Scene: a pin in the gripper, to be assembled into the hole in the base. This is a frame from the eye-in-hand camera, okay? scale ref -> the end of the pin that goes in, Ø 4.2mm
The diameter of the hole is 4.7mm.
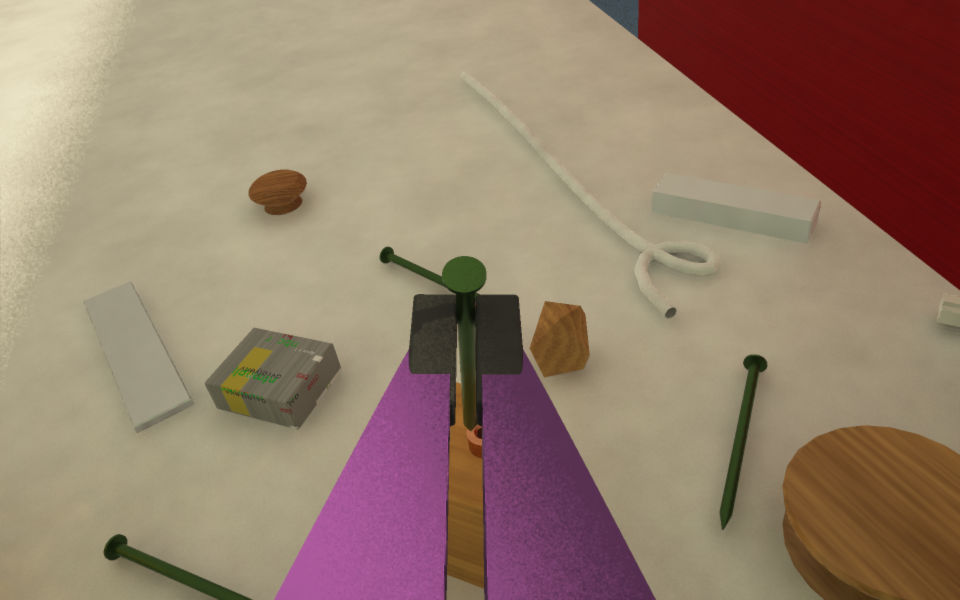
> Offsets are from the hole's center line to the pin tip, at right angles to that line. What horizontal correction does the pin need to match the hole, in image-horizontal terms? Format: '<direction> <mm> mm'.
right 3.8 mm
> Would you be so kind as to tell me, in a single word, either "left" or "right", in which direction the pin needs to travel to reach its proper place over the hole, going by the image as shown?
right
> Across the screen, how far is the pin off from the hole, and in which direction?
3.8 mm to the left
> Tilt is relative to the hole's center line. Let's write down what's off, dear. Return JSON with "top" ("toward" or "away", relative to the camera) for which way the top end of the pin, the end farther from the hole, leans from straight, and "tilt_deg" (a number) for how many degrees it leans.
{"top": "toward", "tilt_deg": 18}
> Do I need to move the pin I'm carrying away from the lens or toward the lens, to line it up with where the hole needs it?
I need to move it away from the lens.
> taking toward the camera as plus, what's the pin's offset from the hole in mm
+1.3 mm
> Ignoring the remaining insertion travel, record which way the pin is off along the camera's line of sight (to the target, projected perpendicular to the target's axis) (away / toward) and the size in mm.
Toward, 1.3 mm
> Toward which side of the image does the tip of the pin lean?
Left
